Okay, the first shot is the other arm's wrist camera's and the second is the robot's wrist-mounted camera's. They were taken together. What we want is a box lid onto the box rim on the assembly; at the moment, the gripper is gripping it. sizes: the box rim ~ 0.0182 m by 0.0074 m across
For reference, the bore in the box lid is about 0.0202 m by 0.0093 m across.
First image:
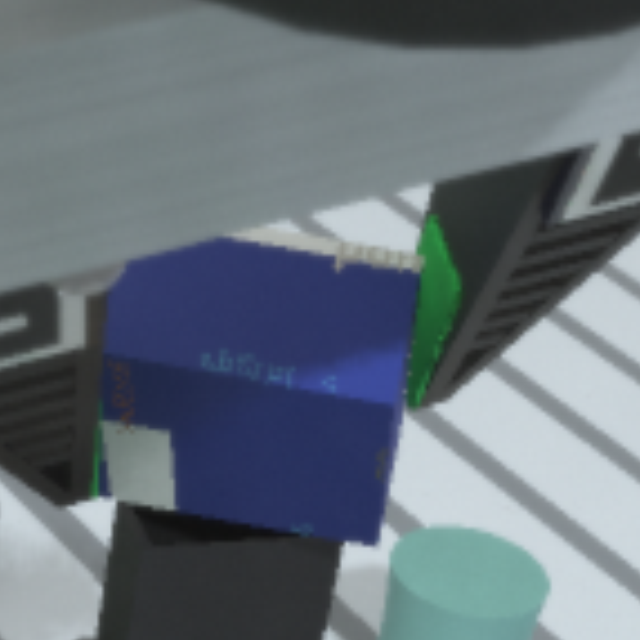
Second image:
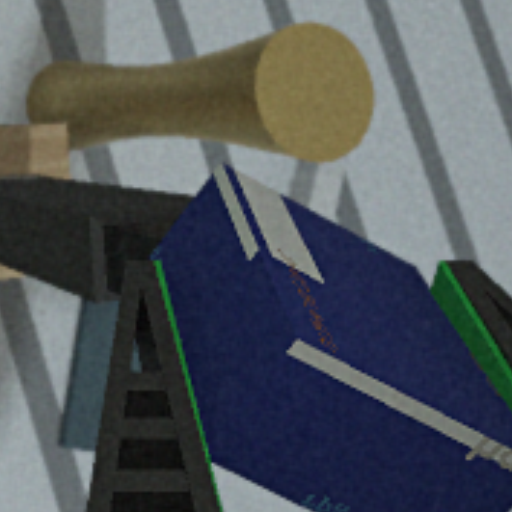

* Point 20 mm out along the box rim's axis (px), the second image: (368, 298)
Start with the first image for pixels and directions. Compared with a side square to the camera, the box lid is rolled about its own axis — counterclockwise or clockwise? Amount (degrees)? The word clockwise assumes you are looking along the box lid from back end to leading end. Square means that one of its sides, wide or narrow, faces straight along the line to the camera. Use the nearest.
Clockwise, 11.8°
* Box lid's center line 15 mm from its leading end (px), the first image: (251, 368)
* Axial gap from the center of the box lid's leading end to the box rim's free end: 6 mm
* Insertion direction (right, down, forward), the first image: [-0.19, 0.85, 0.49]
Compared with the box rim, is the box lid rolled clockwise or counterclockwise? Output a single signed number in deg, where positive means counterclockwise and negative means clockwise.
-28.7
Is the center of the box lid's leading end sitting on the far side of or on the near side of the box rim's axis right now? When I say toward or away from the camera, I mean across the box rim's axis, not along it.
Far side
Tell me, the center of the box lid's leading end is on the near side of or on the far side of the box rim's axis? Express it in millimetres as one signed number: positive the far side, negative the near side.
2
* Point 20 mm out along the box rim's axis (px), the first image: (269, 311)
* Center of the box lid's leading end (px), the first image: (251, 454)
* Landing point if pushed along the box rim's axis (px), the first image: (241, 509)
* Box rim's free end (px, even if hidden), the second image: (240, 267)
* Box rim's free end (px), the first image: (231, 519)
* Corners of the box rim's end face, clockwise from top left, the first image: (116, 501), (314, 490), (345, 536), (142, 550)
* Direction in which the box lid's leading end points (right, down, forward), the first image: [-0.06, 0.45, 0.89]
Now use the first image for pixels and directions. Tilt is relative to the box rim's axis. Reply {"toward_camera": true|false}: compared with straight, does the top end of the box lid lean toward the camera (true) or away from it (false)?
{"toward_camera": true}
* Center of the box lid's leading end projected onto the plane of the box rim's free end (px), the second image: (250, 253)
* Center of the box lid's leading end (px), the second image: (281, 259)
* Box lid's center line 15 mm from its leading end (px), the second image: (329, 365)
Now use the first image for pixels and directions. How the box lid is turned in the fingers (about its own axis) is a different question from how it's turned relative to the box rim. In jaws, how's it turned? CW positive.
+29.6°
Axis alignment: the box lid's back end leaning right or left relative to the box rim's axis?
Left
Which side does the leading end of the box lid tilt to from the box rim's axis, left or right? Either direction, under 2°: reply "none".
Right
